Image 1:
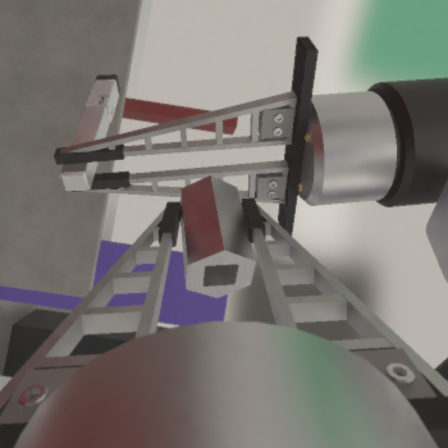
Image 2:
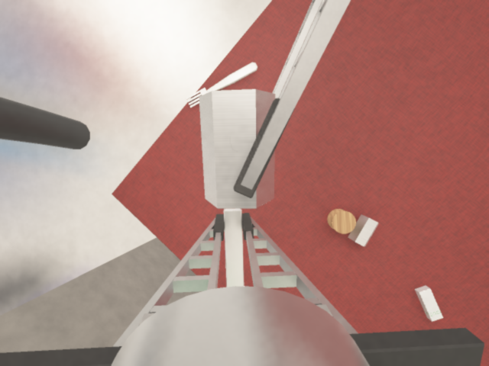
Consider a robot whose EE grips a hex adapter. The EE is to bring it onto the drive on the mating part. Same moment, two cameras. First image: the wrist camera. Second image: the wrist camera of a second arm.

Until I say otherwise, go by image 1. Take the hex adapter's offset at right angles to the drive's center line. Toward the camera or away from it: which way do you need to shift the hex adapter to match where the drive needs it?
Away

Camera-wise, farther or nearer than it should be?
Nearer

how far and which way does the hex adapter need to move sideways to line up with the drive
64.1 mm left

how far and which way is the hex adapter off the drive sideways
64.1 mm right

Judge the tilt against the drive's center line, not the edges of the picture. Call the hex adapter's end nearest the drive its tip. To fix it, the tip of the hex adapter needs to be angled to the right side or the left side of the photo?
It needs to be angled to the right side.

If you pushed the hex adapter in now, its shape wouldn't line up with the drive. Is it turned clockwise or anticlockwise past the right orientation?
It's turned clockwise past it.
